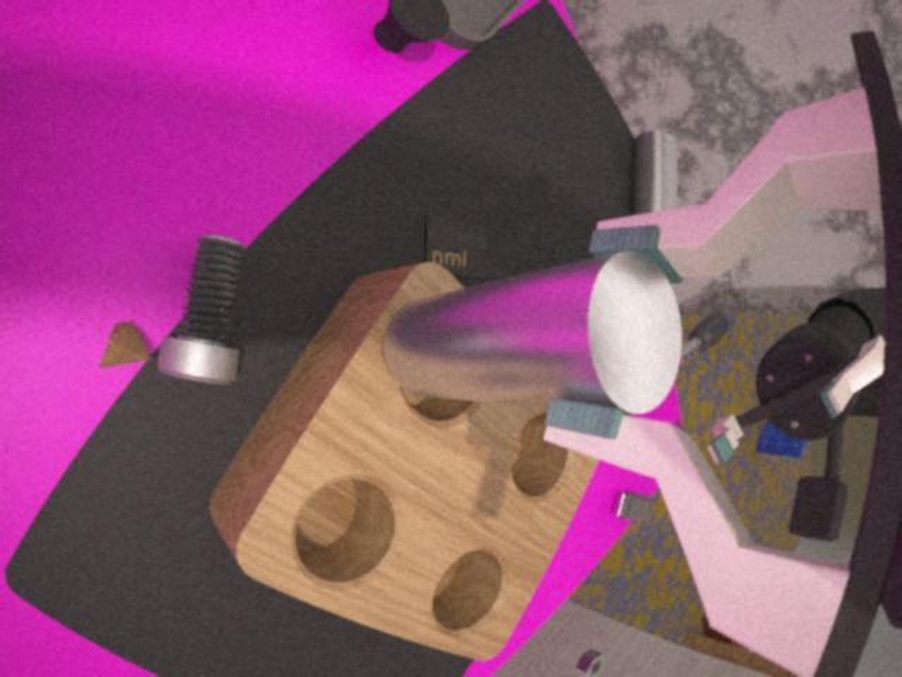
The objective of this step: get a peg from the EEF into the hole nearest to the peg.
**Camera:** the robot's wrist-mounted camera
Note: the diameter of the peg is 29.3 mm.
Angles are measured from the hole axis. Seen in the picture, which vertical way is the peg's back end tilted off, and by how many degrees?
Up, 3.1°

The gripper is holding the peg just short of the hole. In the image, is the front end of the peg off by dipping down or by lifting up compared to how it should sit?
down

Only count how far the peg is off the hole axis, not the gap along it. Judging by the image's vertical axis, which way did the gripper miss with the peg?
Up

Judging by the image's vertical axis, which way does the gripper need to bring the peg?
Down

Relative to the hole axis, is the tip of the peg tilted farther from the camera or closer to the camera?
farther

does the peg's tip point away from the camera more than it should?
yes

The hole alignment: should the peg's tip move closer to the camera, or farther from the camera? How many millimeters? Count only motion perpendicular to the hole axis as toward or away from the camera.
farther, 12.0 mm

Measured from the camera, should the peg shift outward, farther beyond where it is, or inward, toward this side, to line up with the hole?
Outward

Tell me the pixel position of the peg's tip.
(428, 347)

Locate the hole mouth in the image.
(448, 369)

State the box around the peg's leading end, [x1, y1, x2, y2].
[384, 298, 468, 396]

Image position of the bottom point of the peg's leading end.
(426, 396)

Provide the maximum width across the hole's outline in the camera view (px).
105 px

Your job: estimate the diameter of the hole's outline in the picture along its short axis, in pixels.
83 px

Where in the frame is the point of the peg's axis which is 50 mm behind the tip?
(544, 338)

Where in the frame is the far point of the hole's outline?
(487, 371)

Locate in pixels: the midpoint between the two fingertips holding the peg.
(590, 335)

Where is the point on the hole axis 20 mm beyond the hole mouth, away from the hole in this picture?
(490, 373)

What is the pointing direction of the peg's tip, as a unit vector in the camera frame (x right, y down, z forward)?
[-0.54, 0.05, 0.84]

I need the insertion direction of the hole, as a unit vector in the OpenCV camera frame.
[-0.61, -0.01, 0.79]

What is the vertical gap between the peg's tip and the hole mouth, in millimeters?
5.0 mm

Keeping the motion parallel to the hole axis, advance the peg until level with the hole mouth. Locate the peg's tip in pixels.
(419, 346)

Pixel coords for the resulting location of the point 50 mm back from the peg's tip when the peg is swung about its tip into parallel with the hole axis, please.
(557, 352)
